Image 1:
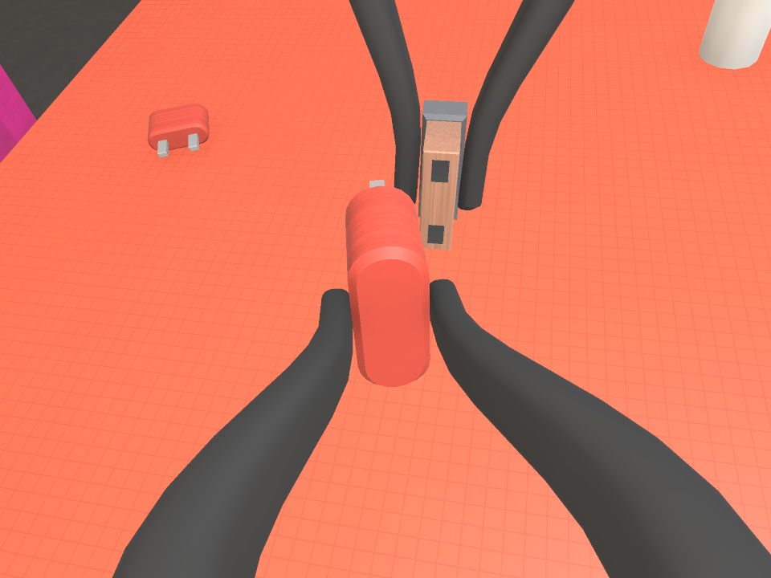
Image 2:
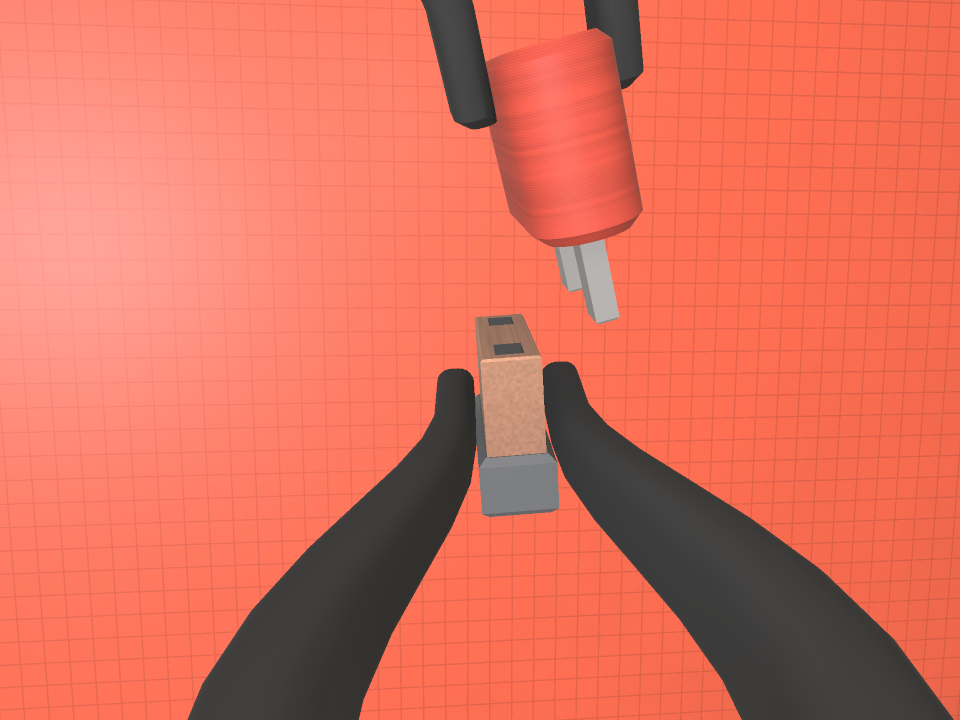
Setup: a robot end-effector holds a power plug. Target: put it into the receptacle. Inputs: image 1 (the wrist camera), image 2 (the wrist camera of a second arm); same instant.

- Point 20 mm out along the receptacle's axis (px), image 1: [433, 250]
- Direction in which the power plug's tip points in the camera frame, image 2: [0.25, 0.91, 0.34]
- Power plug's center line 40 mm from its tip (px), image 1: [390, 315]
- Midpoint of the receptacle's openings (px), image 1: [437, 204]
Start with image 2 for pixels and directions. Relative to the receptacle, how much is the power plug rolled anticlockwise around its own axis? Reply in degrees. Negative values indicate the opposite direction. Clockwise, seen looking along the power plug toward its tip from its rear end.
3
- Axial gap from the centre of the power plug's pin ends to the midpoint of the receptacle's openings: 3.7 mm
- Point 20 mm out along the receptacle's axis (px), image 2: [496, 220]
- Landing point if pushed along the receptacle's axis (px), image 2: [589, 321]
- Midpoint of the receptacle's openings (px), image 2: [504, 333]
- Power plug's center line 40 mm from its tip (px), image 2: [540, 76]
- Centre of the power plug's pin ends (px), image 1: [379, 222]
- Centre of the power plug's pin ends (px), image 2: [588, 301]
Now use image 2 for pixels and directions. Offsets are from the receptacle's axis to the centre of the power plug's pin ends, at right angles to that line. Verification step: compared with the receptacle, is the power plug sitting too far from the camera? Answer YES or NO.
YES
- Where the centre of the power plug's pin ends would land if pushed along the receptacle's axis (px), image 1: [381, 215]
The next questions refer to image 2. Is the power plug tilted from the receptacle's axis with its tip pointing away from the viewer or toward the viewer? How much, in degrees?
Away, 6°
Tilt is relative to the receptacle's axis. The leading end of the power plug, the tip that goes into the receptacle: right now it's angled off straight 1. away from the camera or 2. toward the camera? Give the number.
1
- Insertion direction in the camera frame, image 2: [0.07, 0.96, 0.26]
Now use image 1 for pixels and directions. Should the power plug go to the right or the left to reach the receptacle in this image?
The right
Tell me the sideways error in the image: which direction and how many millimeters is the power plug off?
Left, 15.7 mm
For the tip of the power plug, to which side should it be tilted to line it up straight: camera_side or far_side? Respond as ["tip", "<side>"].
["tip", "camera_side"]
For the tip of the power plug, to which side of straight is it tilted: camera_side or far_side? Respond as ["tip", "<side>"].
["tip", "far_side"]
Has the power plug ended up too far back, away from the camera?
Yes
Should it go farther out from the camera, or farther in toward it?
Farther in toward the camera, 6.6 mm.
